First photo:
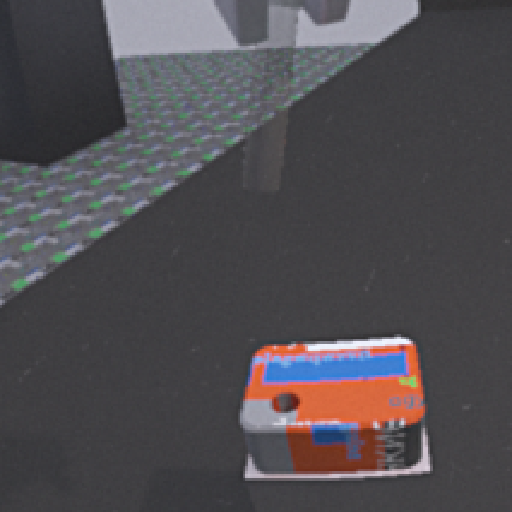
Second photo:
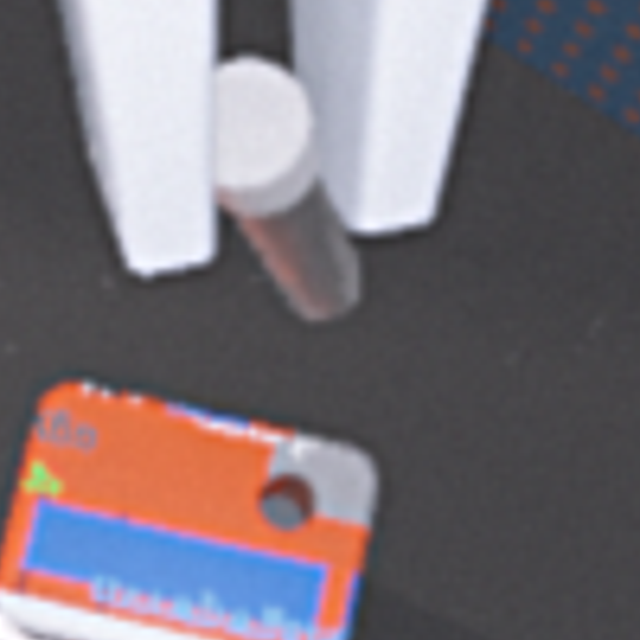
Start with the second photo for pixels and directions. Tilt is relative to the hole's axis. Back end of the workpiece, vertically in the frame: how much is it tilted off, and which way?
3°, down
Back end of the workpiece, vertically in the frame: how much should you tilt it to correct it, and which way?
3°, up
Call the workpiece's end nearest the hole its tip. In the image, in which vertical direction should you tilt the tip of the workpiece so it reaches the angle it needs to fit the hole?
Down
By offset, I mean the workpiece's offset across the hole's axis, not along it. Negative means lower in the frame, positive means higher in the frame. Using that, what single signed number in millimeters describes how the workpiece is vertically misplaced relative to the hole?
+9.2 mm
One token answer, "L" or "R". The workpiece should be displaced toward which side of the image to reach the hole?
R
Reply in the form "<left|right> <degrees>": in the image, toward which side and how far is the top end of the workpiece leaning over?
left 14
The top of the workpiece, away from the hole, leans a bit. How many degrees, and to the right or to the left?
14° to the left
